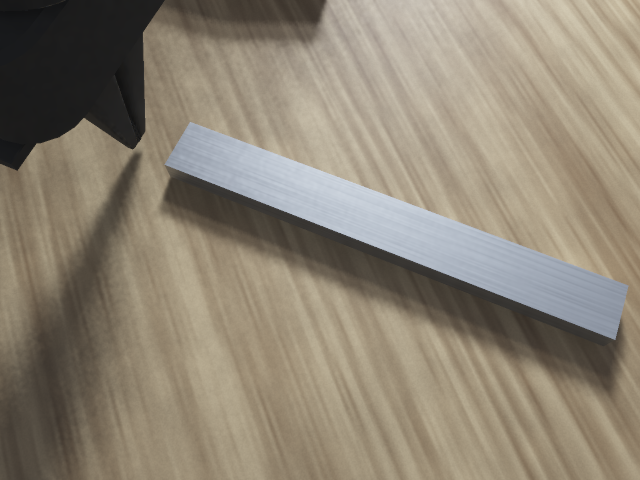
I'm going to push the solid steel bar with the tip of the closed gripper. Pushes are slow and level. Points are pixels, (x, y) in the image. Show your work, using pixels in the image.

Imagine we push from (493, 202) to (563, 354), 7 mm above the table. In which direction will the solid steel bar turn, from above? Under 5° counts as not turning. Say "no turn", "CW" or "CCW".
Center of mass: (384, 227)
Looking along the push, its line passes 55 mm left of the center of mass.
Pushing on the left turns it clockwise.
Answer: CW
